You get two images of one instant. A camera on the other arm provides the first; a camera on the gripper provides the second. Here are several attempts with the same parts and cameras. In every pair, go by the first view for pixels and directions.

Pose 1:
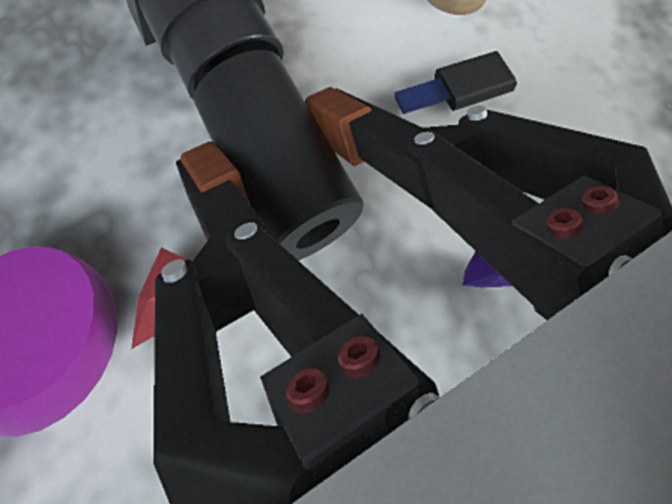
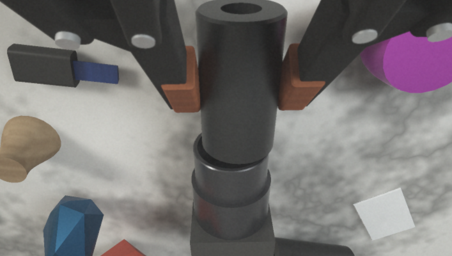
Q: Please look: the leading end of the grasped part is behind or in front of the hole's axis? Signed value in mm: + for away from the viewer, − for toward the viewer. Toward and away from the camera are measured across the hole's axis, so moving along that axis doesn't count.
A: -5.4

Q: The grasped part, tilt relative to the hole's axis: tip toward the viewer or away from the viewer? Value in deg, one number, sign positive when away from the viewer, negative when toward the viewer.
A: 0

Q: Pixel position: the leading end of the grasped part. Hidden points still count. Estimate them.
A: (238,82)

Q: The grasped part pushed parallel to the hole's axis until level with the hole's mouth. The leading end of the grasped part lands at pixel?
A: (229,66)

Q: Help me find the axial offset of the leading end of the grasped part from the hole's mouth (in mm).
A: 6.6 mm

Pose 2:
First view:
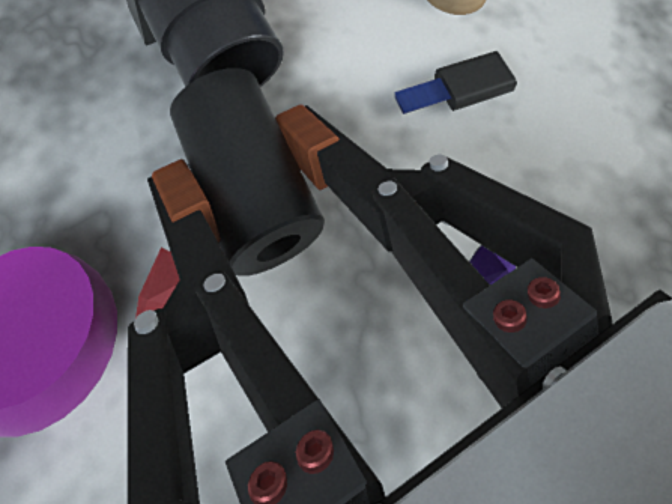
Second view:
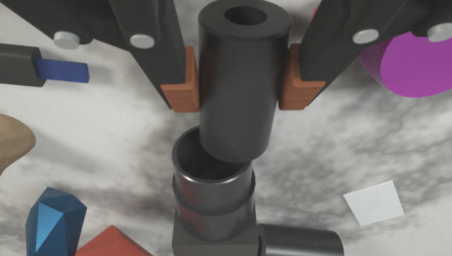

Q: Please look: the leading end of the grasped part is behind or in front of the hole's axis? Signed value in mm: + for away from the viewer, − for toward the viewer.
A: 4.6

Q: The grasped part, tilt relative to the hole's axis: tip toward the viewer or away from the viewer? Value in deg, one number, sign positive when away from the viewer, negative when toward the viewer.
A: 1

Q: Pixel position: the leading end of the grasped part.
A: (214,98)

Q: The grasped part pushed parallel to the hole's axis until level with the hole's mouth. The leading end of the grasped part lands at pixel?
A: (212,94)

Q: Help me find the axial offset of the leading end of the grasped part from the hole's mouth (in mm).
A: 1.4 mm

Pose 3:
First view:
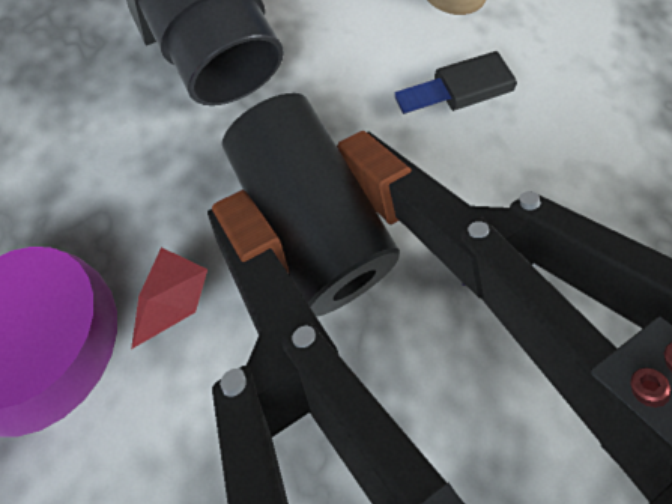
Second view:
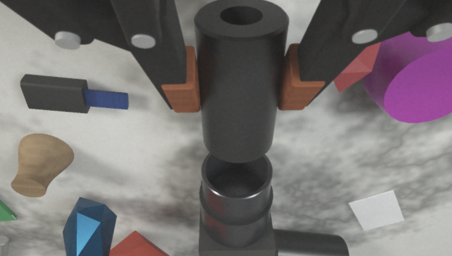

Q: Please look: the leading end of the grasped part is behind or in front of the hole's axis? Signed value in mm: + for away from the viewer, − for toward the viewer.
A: 0.0

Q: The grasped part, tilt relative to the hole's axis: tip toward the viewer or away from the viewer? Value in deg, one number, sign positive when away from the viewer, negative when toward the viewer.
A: 0

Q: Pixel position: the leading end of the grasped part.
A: (266,125)

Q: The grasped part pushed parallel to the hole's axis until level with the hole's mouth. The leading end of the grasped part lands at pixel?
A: (237,72)

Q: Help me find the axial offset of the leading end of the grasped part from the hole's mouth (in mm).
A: 21.3 mm
